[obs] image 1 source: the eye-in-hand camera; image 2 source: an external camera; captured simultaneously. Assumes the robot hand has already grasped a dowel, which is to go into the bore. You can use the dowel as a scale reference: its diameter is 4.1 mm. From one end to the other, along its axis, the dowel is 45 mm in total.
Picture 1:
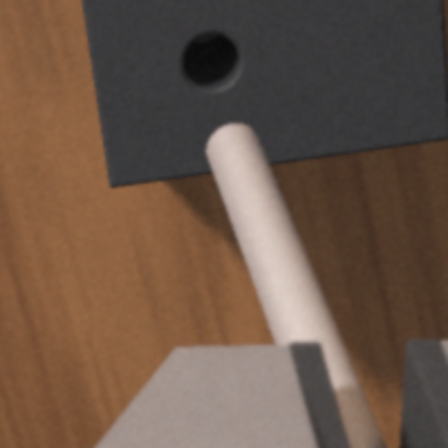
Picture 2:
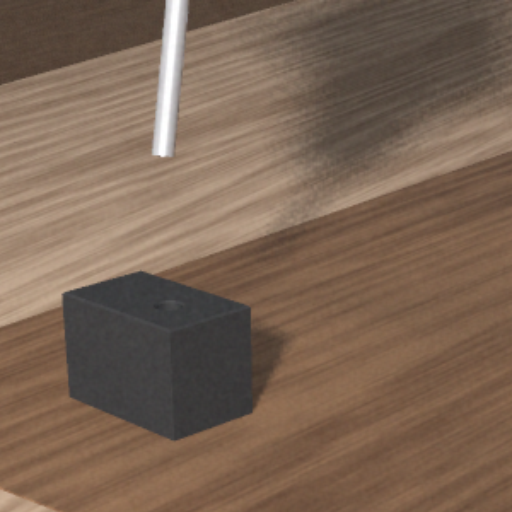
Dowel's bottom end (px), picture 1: (232, 147)
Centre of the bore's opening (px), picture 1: (211, 62)
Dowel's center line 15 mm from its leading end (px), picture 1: (276, 258)
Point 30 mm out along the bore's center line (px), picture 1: (236, 157)
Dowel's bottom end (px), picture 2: (163, 156)
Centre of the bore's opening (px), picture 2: (169, 305)
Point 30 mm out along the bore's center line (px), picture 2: (162, 140)
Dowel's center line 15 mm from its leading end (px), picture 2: (171, 67)
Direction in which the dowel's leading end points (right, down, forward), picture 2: [-0.11, 0.96, 0.26]
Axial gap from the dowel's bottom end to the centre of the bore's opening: 0.0273 m
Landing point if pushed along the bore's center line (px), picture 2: (169, 305)
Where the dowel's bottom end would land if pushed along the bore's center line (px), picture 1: (211, 62)
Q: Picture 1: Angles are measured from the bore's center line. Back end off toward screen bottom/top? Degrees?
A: Toward screen bottom, 14°
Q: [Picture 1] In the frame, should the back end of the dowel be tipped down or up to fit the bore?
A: up
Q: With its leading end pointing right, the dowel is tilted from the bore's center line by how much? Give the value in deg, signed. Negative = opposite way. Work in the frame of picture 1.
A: -8
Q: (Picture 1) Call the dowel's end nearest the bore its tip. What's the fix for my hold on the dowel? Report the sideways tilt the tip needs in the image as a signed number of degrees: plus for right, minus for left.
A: 8°
